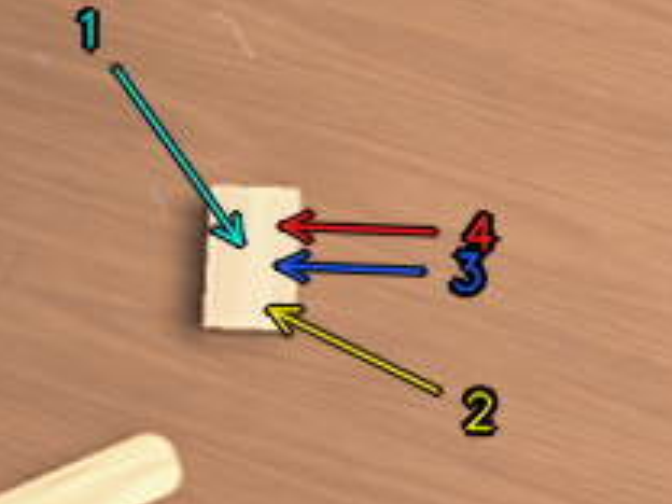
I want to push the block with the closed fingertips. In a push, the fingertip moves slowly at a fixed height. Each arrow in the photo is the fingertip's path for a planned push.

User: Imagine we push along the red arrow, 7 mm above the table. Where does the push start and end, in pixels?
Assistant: From (433, 231) to (283, 225)

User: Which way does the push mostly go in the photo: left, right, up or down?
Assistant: left

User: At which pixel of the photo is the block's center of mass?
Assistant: (254, 262)

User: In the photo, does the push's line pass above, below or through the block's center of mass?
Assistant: Above it

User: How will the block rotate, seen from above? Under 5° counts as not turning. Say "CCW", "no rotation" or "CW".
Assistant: CCW
